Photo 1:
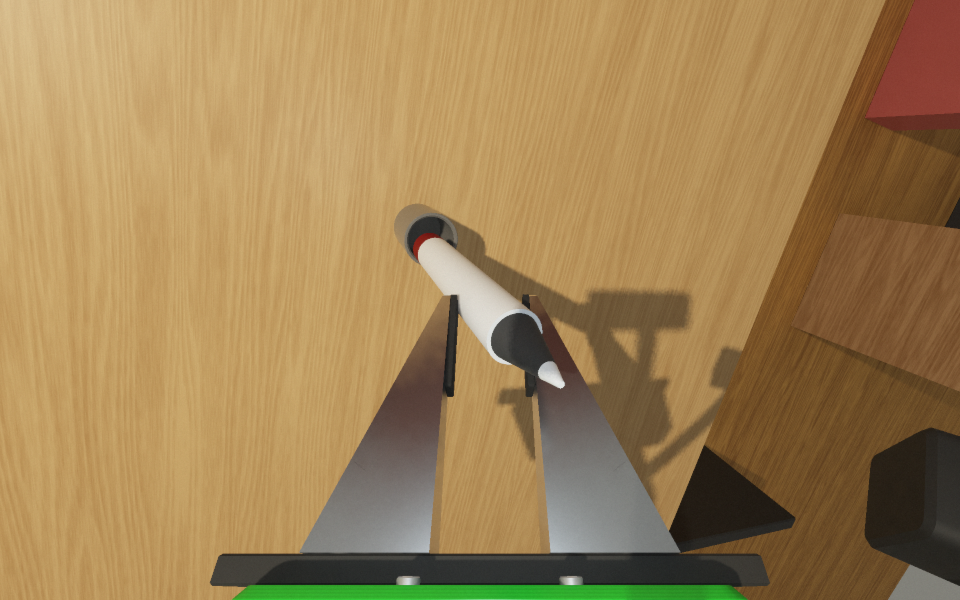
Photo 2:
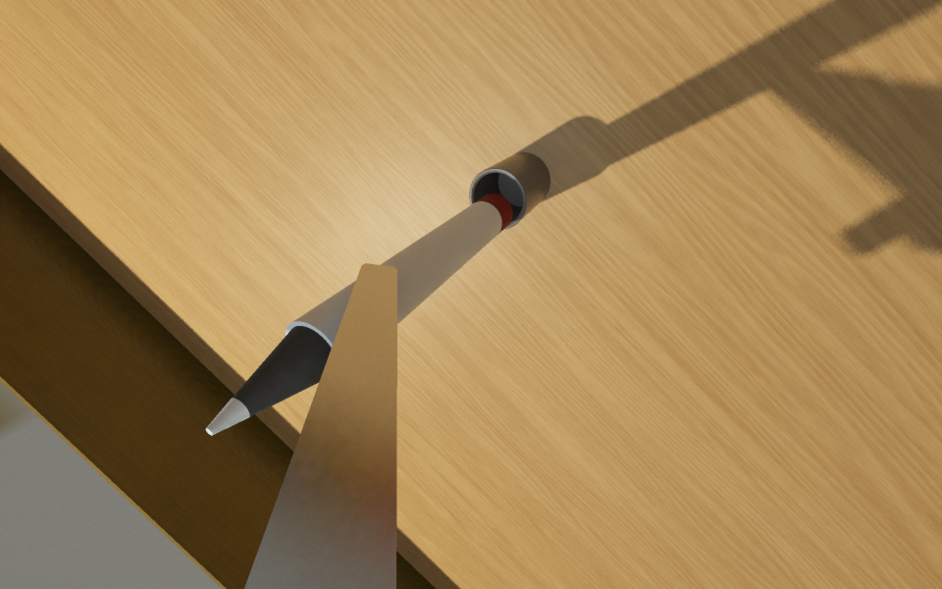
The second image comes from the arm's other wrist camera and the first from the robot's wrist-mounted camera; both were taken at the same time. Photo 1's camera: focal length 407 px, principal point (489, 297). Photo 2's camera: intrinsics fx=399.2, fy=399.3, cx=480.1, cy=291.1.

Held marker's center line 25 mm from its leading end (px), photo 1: (440, 259)
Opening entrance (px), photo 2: (496, 200)
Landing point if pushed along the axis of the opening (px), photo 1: (427, 246)
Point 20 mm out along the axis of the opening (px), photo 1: (440, 248)
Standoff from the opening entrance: 4.7 mm
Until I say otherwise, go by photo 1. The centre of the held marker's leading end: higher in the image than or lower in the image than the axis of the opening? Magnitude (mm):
3.3 mm lower
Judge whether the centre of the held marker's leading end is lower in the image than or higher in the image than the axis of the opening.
Lower
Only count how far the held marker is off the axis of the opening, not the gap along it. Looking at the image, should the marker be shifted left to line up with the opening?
No
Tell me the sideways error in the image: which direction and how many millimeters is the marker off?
Left, 2.8 mm
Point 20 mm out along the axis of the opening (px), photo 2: (479, 212)
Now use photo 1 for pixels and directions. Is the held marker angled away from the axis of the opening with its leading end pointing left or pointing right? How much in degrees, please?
0.2° right
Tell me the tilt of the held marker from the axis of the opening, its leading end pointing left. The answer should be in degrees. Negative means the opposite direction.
-0.2
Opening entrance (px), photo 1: (431, 240)
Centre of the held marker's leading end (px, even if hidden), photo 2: (496, 211)
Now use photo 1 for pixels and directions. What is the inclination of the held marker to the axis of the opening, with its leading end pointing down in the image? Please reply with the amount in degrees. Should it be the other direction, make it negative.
0.0
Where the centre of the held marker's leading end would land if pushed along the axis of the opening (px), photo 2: (499, 208)
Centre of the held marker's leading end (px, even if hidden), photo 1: (429, 248)
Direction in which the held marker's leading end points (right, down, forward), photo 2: [0.42, -0.46, 0.79]
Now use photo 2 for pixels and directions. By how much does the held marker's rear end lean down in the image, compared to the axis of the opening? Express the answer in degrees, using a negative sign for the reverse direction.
0.1
